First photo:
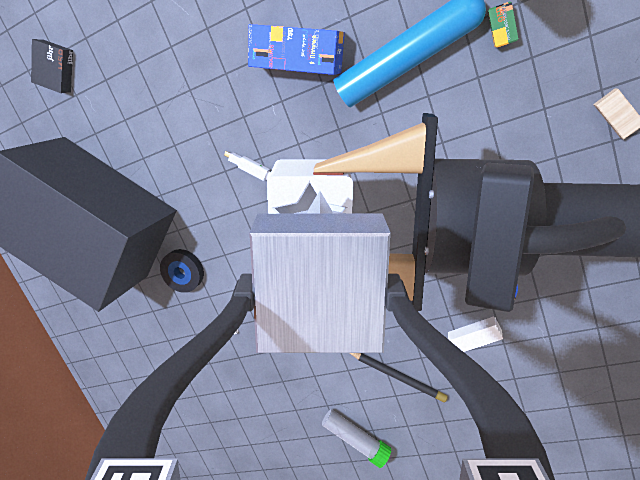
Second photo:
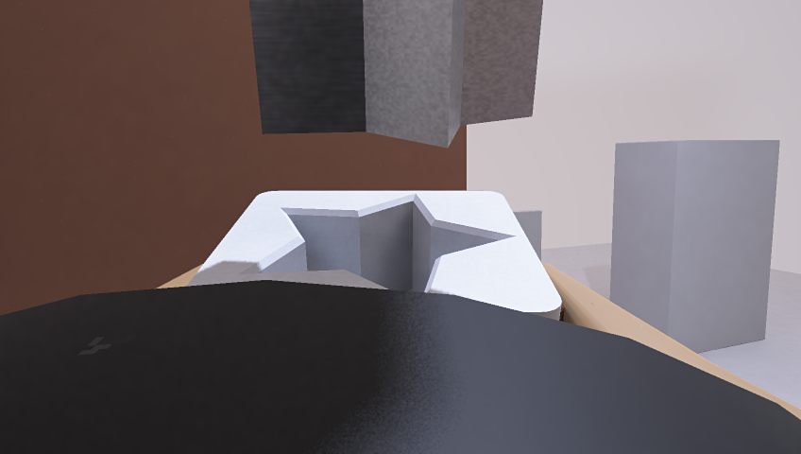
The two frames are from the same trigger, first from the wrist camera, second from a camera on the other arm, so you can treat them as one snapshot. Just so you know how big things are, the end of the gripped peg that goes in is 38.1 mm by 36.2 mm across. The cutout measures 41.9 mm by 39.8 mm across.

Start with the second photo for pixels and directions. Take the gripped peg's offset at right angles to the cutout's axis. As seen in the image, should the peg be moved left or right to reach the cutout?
Left
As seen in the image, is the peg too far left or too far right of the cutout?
Too far right
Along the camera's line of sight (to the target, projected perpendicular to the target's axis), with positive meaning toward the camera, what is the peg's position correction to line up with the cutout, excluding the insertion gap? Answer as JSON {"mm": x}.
{"mm": -6}
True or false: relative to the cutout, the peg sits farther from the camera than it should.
False
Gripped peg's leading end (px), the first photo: (319, 226)
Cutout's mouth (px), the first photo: (310, 219)
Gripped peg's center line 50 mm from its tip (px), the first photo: (319, 262)
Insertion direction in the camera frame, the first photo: [0.00, -0.35, 0.94]
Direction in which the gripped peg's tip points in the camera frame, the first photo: [0.00, -0.35, 0.94]
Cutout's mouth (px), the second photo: (375, 236)
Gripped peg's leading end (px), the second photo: (394, 116)
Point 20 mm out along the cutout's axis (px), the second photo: (373, 118)
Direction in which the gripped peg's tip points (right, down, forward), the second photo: [0.00, 0.93, 0.38]
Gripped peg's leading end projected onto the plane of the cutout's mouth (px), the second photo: (394, 250)
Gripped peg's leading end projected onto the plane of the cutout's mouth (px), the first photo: (319, 214)
